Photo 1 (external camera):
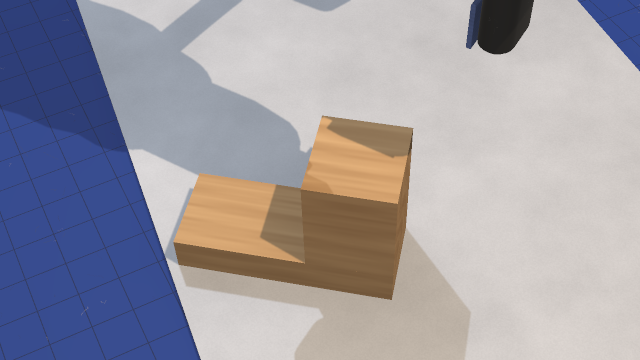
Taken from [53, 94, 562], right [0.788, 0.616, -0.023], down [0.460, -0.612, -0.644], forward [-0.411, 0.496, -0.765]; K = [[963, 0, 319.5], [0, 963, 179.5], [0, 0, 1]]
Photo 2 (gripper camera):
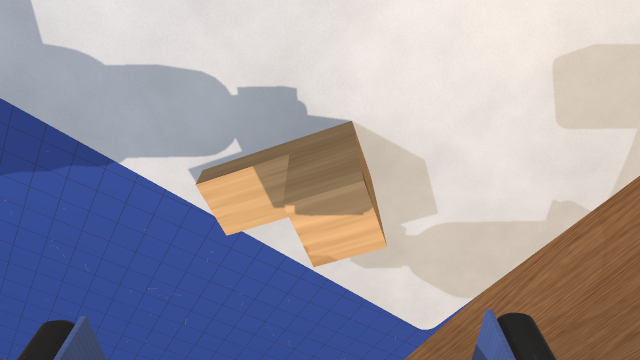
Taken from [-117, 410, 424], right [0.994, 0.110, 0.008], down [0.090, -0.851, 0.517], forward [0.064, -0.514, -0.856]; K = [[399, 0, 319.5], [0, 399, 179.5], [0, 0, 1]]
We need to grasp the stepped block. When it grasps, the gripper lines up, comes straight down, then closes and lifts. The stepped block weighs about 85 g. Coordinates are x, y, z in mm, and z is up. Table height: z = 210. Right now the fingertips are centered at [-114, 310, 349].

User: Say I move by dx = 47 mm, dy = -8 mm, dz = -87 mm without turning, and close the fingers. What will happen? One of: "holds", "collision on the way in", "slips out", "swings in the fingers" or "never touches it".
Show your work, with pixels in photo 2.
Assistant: Open fingertips: [280, 207] and [502, 204]
Their height above the table: 52 mm
Way in: clear.
The fingers overlap it by 15 mm from their tips.
Width at the pads: 37 mm
Once gripped, the pads press on it head-on.
Weight: about 85 g
Center of mass: [310, 188], 13 mm horizontally from the middle of where it's gripped
The pads can hold that.
Answer: holds
